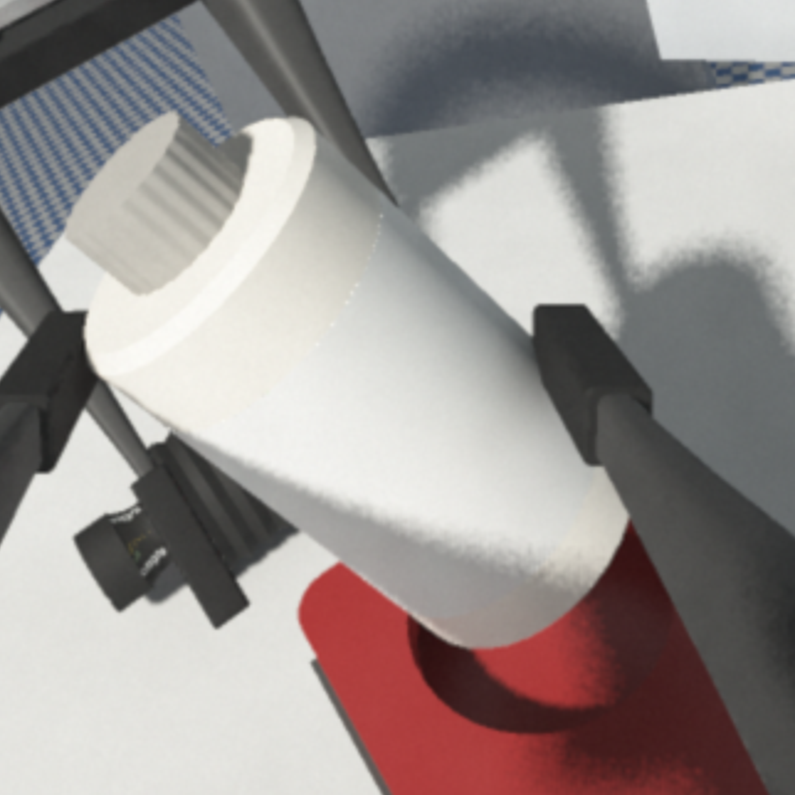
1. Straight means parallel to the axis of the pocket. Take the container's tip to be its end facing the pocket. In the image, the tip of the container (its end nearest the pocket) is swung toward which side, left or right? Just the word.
right

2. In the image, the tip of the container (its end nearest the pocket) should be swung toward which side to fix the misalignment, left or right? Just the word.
left

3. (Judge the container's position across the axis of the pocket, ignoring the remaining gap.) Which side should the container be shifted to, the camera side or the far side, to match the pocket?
The far side, 0.9 mm.

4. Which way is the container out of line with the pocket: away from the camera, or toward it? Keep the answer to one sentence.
It is out of line toward the camera.

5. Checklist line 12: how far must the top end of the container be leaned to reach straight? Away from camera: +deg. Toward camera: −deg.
-6°

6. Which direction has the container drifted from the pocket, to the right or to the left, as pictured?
It has drifted to the right.

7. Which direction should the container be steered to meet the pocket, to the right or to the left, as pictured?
It should be steered to the left.

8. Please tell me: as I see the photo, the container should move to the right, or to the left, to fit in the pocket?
To the left
